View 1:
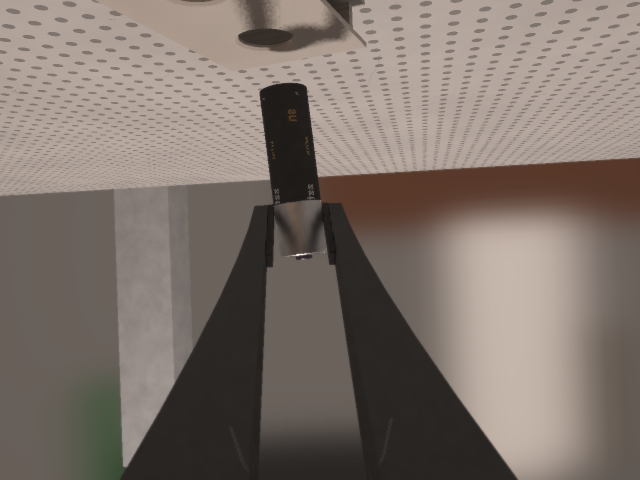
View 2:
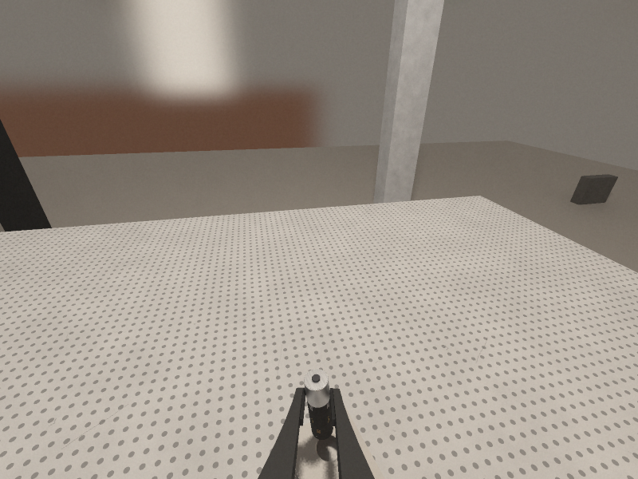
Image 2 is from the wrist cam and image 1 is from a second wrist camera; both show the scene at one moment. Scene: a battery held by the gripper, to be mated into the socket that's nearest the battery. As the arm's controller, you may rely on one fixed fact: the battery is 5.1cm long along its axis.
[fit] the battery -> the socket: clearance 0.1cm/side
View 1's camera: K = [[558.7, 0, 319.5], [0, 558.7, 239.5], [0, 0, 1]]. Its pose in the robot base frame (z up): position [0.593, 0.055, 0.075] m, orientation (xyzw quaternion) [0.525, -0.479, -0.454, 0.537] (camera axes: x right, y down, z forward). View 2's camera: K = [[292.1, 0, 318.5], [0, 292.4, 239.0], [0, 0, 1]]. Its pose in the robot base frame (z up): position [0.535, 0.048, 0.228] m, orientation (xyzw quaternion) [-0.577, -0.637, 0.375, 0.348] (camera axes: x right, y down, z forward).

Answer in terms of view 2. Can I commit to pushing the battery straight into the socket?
No. Tilt the battery's back end 5° right, pivoting on its leading end. Move the battery 0.5 cm right and 0.4 cm to the near side. Then slide it straight in.
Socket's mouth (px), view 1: [266, 40]
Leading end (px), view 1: [282, 89]
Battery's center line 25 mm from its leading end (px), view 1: [293, 172]
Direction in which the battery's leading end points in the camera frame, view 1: [-0.12, -0.99, 0.01]
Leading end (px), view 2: [322, 428]
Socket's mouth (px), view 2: [328, 446]
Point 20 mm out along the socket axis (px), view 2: [329, 429]
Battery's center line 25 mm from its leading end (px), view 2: [319, 405]
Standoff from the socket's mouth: 1.3 cm
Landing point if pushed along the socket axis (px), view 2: [322, 439]
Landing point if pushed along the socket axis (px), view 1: [281, 45]
